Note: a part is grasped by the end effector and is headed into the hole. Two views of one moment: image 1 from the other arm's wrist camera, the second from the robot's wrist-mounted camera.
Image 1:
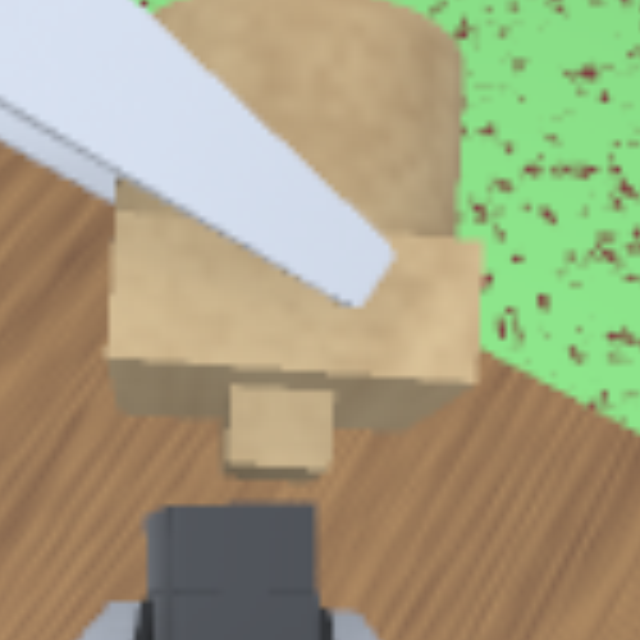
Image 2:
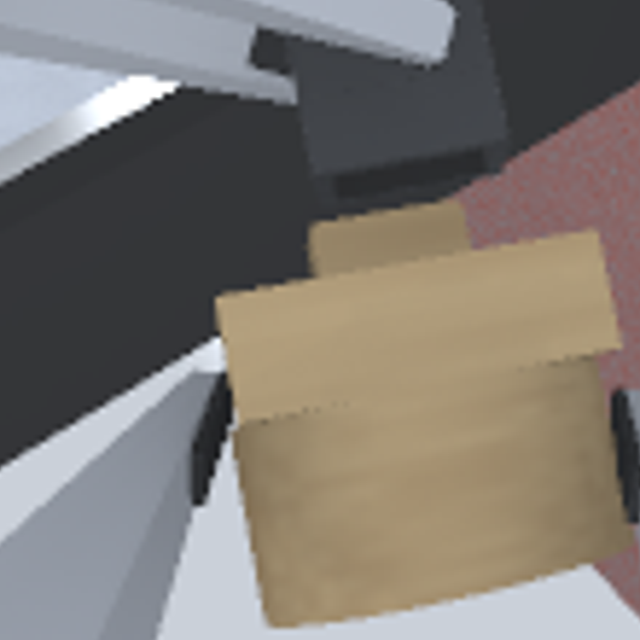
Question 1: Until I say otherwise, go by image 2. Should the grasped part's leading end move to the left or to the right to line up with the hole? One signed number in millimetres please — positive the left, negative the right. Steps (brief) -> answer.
Tip at (381, 218), hole at (412, 174)
Gap along the axis ≈ 3.7 mm
Pushed straight in, it lands at (376, 191)
Its miss has a component of 39.0 px to the left
Scale that way ≈ 7.95 px/mm
Offset = 39.0 / 7.95 = 4.9 mm
=> -4.9
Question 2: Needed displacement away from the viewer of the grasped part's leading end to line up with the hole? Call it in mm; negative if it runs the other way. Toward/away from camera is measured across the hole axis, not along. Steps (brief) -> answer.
Image 2: tip at (381, 218), hole at (412, 174)
Image 1: tip at (272, 473), hole at (225, 509)
Let g be the gap along the axis, d the offset away from image 2's camera, and s the offset to the right in image 2
s ≈ -4.9 mm
In image 2 it looks 4.7 mm out along the axis: 0.96 g + 0.26 d = 4.7
In image 1 it looks 5.3 mm across the axis (right is positive): 0.98 d - 0.2 s = 5.3
Solving: g = 3.7 mm, d = 4.4 mm
=> -4.4
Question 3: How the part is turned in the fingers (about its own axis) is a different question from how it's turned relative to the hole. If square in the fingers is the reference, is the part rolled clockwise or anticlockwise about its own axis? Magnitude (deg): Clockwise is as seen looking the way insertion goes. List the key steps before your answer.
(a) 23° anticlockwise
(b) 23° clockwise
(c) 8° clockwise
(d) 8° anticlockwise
Across its tip, its midline runs from (311, 230) to (450, 206)
Square in the fingers, that would run from (311, 232) to (451, 205)
So it's rolled about 8° clockwise
=> c
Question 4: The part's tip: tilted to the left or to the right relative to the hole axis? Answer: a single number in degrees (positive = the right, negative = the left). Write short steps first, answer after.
Tip at (381, 218)
30 mm back along its center line: (427, 451)
If it were straight, that would be at (428, 450)
The difference has a component of 1.4 px to the left
At about 8.07 px/mm, that's 1.4 / 8.07 = 0.2 mm
Its rear end leans asin(0.2 / 30) = 0° that way
=> 0
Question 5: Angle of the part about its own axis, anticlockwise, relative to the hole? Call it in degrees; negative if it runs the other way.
-7
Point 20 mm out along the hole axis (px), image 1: (220, 335)
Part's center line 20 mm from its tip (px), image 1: (281, 297)
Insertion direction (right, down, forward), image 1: [0.03, 1.00, -0.05]
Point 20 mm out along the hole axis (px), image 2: (444, 329)
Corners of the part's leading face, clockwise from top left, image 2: (313, 223), (457, 199), (444, 214), (308, 237)
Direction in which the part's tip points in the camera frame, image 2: [-0.20, -0.98, 0.08]
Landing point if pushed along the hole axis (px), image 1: (273, 506)
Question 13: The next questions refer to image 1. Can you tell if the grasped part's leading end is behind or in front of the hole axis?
In front
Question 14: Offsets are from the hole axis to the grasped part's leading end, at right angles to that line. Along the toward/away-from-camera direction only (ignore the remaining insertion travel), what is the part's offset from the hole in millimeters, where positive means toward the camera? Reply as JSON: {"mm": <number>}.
{"mm": 3.9}
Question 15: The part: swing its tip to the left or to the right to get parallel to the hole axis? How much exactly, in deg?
5° right
